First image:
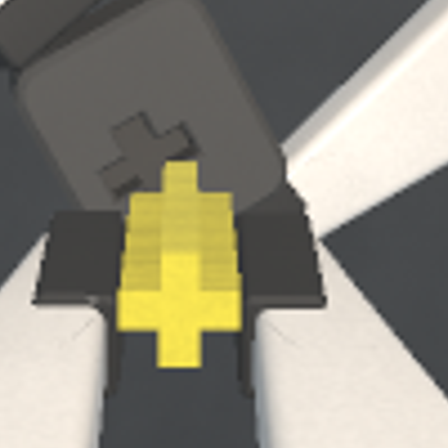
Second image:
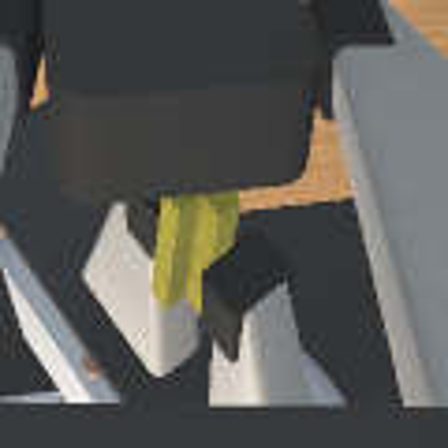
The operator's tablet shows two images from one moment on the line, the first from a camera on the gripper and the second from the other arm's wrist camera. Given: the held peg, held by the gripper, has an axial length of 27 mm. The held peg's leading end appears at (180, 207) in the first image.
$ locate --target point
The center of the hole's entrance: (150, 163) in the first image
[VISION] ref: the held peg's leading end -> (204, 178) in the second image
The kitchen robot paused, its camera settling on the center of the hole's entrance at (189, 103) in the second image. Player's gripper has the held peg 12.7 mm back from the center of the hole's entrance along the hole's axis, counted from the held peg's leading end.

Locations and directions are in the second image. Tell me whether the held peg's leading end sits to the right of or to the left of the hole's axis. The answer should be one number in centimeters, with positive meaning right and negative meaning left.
0.2
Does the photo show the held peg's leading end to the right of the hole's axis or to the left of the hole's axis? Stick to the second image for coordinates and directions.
Right
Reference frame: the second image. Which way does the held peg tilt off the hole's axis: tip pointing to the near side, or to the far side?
Near side
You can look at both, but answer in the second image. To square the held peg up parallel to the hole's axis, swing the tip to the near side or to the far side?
Far side
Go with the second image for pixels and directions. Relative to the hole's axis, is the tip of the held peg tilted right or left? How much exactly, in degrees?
Right, 3°
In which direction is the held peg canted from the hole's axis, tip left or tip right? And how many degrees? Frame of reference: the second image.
Right, 3°
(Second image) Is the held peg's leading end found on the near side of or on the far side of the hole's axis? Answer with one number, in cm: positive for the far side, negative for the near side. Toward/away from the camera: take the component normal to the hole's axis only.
0.1
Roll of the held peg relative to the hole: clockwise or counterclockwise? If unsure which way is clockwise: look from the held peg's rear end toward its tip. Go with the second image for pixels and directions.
Clockwise
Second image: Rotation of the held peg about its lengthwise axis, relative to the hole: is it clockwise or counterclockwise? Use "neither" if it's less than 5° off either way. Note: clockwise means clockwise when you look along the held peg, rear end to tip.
Clockwise
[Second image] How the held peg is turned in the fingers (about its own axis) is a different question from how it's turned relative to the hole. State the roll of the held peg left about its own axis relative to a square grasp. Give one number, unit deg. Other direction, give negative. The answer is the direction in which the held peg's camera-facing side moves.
0
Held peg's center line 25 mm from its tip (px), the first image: (179, 303)
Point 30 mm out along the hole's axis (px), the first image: (200, 228)
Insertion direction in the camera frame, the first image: [-0.17, -0.11, 0.98]
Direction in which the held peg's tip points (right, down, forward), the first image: [0.00, -0.20, 0.98]
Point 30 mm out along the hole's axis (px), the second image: (178, 273)
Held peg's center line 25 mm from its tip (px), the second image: (188, 275)
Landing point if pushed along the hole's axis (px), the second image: (209, 102)
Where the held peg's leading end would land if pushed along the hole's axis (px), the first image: (161, 181)
